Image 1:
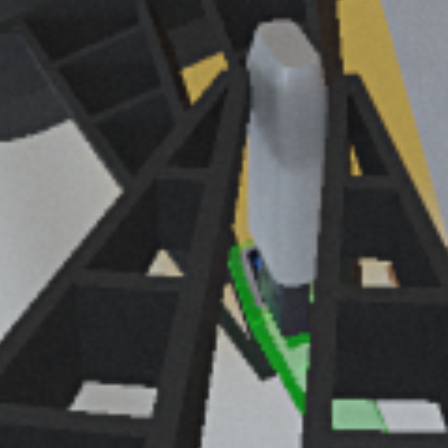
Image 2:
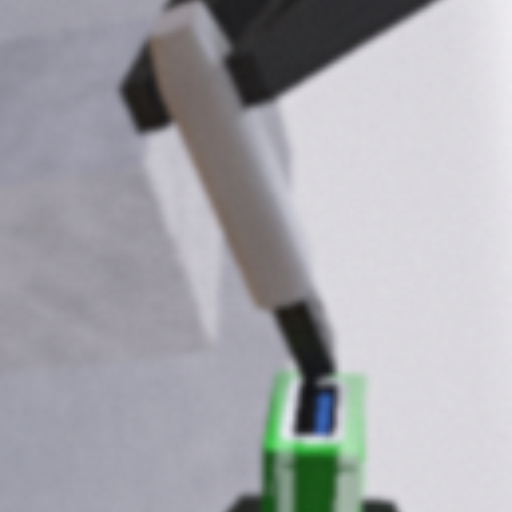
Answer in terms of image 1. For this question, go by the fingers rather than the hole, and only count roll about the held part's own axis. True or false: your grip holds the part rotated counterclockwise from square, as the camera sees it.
True
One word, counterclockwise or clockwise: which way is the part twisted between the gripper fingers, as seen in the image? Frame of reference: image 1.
counterclockwise
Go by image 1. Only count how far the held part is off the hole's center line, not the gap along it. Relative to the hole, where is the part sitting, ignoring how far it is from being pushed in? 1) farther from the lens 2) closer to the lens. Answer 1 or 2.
2
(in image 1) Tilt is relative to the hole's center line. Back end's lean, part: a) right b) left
a
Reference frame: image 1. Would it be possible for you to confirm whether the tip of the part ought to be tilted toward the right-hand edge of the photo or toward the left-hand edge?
It ought to be tilted toward the right-hand edge.
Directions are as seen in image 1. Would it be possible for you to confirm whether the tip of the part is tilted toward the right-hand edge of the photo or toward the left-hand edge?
It is tilted toward the left-hand edge.
